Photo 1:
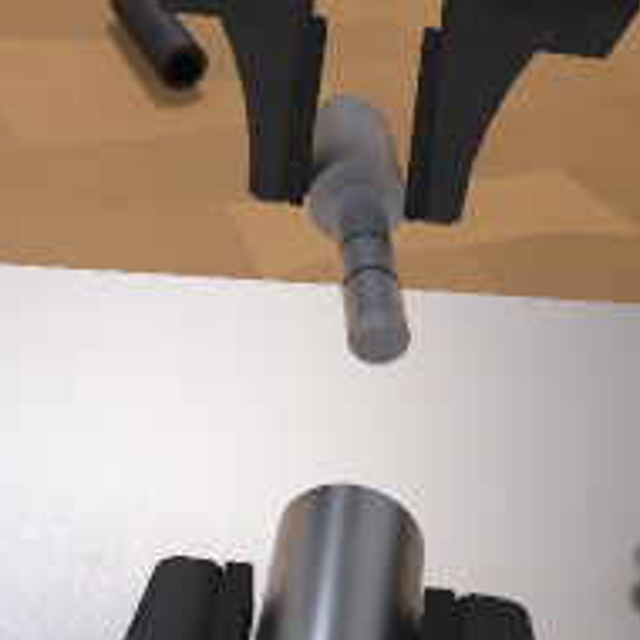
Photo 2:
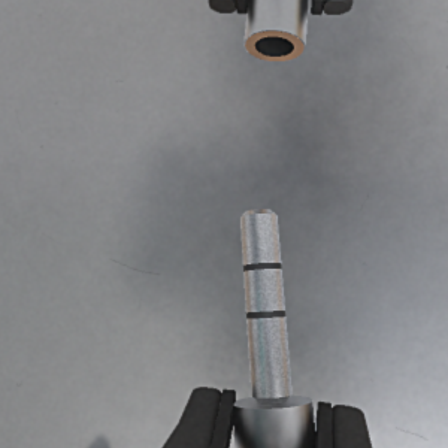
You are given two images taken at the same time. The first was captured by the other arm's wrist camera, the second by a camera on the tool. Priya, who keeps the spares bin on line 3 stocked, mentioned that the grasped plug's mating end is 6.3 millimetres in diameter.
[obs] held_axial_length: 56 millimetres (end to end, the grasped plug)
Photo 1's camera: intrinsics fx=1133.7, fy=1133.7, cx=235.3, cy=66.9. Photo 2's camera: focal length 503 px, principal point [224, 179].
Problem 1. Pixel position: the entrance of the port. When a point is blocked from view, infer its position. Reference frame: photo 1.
[350, 542]

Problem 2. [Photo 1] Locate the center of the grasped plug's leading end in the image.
[379, 344]

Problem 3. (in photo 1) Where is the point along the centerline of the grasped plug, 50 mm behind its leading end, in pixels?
[347, 135]

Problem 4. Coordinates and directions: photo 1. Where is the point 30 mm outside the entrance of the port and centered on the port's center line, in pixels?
[377, 317]

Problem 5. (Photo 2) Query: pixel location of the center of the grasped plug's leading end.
[258, 211]

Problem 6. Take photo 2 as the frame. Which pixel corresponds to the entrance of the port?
[274, 46]

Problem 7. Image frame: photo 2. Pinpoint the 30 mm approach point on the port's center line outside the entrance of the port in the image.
[260, 209]

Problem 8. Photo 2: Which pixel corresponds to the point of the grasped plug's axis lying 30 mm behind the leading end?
[272, 401]

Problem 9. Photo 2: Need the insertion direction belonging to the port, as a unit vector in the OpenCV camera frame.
[0.10, -0.96, 0.26]

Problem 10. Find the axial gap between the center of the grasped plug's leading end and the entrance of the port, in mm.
30 mm

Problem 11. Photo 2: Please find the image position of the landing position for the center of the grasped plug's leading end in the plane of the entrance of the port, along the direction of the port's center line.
[271, 55]

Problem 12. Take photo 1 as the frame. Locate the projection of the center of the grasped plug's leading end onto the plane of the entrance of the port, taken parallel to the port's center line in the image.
[354, 573]

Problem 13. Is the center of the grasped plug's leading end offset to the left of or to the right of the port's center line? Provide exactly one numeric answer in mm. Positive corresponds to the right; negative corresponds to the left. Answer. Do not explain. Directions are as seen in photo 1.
1

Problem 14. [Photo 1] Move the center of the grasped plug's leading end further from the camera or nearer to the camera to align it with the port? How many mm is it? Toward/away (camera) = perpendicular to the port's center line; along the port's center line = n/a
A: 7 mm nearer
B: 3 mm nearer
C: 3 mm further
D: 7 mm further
B

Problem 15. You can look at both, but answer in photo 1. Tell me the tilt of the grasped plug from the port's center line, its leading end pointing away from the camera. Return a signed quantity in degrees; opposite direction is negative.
-1

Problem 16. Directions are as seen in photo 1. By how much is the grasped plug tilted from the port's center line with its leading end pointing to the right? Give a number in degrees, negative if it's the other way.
9

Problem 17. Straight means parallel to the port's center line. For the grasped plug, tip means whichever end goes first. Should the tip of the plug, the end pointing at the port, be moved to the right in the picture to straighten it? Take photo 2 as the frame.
Yes

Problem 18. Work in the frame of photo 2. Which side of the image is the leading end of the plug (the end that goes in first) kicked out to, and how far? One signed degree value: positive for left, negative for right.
9°
